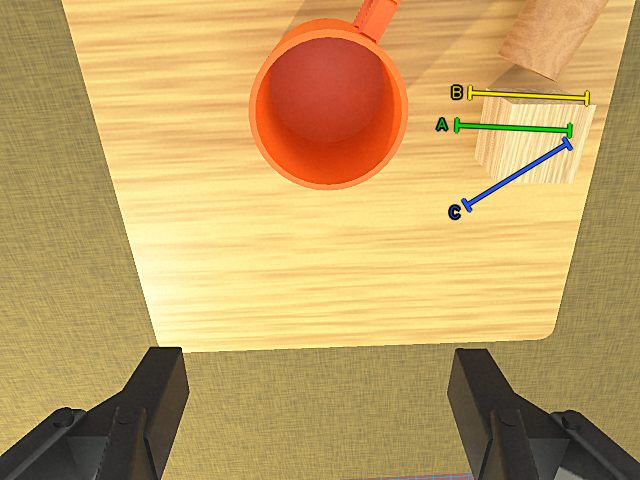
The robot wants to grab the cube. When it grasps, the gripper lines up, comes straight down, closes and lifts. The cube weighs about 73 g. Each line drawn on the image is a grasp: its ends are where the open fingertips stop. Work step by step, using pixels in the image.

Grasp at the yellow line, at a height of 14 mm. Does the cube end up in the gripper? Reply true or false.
Open fingertips: (470, 92) and (586, 98)
Way in: clear.
The fingers overlap it by 36 mm from their tips.
Width at the pads: 50 mm
Once gripped, the pads press on it head-on.
Weight: about 73 g
Center of mass: (528, 134), 22 mm horizontally from the middle of where it's gripped
The pads can hold that.
Answer: true
